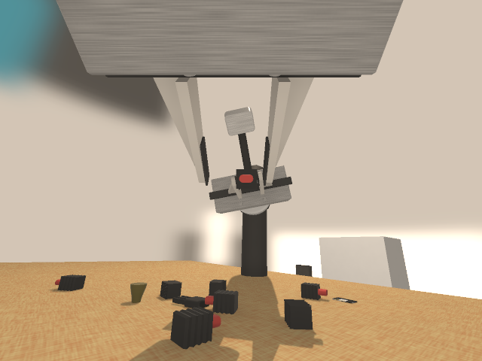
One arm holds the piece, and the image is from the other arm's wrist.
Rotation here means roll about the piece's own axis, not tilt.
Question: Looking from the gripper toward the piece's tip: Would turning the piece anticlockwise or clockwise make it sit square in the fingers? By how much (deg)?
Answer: 11 degrees clockwise
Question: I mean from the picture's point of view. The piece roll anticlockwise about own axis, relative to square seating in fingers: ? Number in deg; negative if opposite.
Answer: -11
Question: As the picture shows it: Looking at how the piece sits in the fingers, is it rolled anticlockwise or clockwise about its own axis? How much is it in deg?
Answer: 11 degrees clockwise
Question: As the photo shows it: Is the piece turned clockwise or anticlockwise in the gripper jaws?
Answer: Clockwise
